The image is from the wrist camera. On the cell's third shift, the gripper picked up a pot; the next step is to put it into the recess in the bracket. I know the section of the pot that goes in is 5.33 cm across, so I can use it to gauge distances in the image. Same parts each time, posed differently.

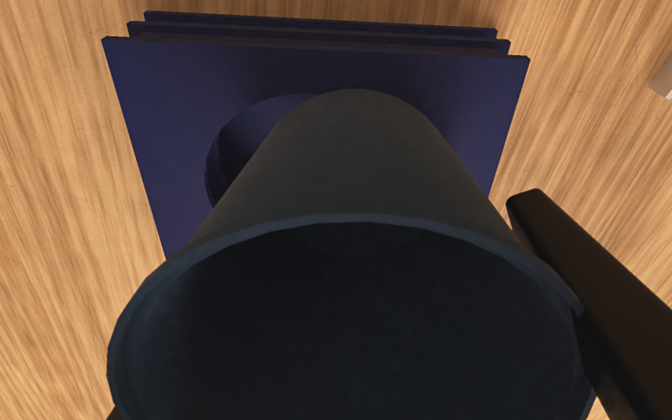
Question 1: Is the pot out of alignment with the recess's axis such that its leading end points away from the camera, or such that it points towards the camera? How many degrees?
Away, 5°

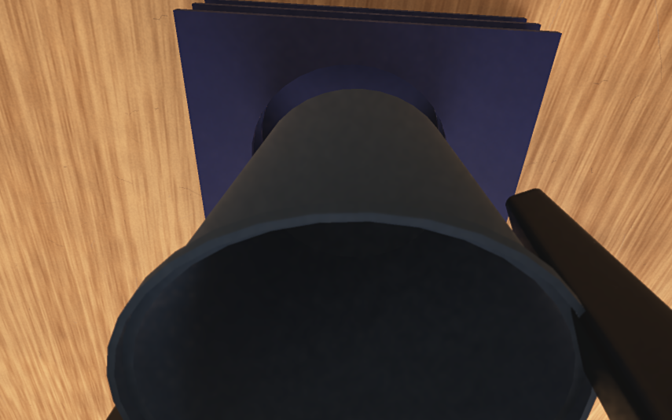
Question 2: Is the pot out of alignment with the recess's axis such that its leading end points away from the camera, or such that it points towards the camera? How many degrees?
0°

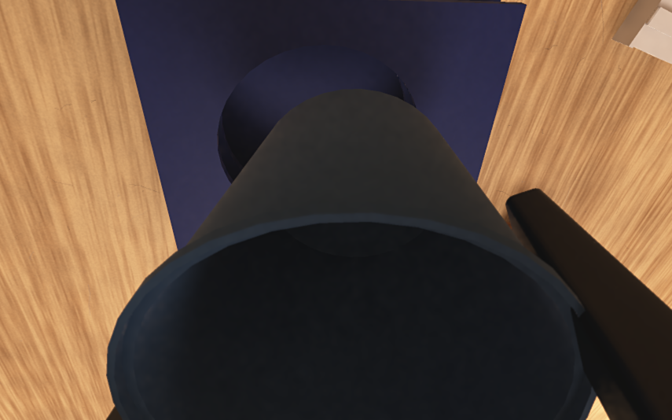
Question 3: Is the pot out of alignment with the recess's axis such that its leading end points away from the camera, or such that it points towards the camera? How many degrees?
Away, 7°

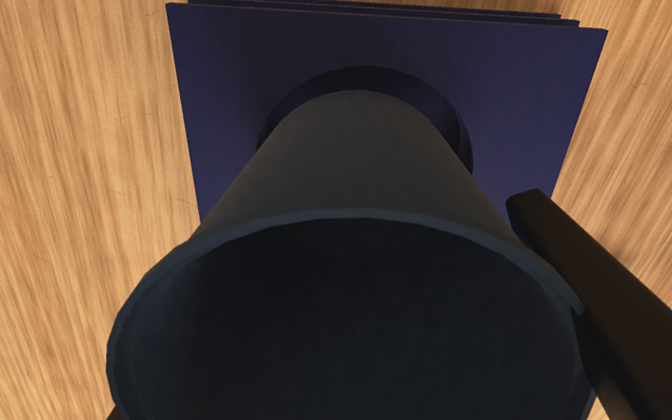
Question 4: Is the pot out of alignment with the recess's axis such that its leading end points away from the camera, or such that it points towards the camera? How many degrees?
0°

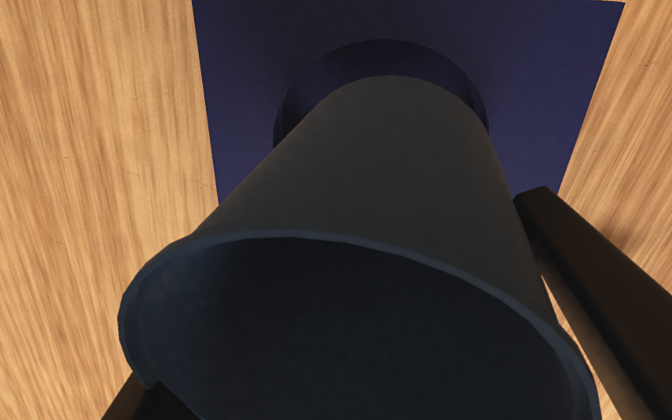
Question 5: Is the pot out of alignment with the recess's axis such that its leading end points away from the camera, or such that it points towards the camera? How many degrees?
Towards, 3°

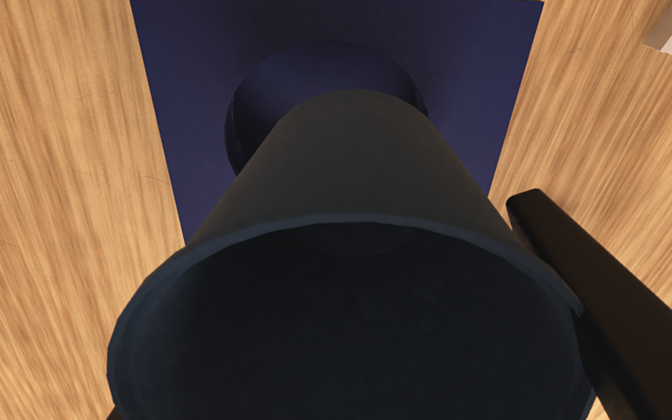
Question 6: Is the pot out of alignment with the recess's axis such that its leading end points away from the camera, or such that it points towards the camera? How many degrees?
Away, 4°

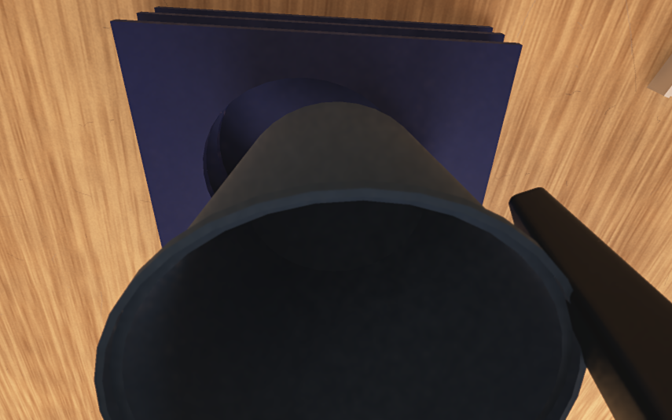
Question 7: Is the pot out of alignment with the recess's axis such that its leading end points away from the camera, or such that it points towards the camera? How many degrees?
Away, 5°

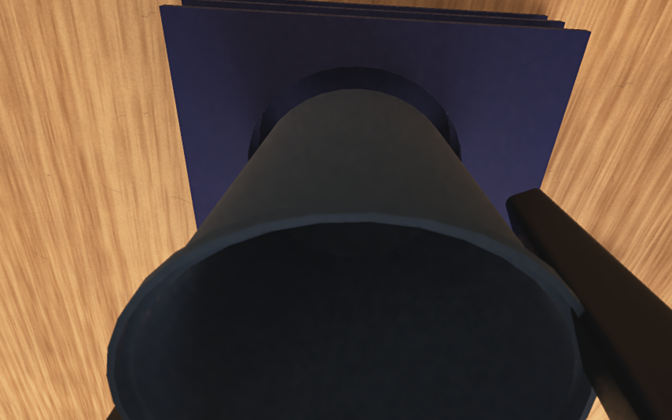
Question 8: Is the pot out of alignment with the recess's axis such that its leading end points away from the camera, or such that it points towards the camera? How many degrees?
0°
